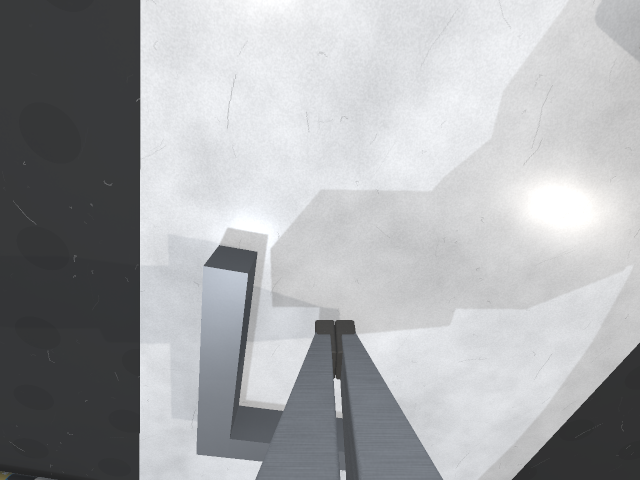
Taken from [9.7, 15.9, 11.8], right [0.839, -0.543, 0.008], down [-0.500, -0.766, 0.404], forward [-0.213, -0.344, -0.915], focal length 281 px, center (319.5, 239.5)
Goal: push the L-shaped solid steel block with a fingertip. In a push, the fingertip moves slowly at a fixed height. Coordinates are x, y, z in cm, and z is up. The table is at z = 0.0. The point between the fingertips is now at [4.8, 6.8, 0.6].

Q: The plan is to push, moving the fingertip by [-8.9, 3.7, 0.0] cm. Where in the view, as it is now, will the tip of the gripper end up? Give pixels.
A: [156, 359]

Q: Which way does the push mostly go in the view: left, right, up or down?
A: left

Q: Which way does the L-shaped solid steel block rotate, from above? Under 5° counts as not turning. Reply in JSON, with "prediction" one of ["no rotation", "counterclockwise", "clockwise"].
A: {"prediction": "counterclockwise"}
